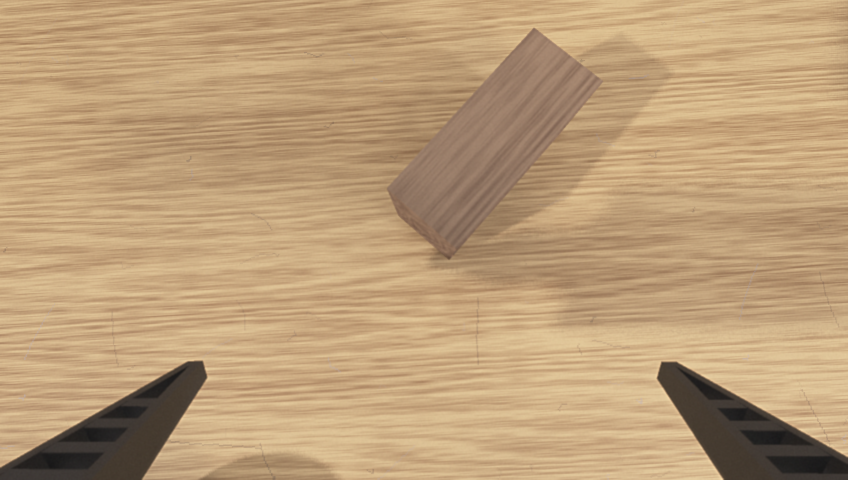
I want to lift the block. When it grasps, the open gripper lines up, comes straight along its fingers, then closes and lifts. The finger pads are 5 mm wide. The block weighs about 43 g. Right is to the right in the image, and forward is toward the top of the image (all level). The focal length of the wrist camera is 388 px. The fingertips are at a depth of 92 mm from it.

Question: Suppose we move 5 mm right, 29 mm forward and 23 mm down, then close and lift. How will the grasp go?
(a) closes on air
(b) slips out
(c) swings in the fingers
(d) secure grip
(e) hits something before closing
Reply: b

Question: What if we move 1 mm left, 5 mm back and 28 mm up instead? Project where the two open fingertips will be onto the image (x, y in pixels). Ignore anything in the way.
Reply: (101, 434) and (755, 437)
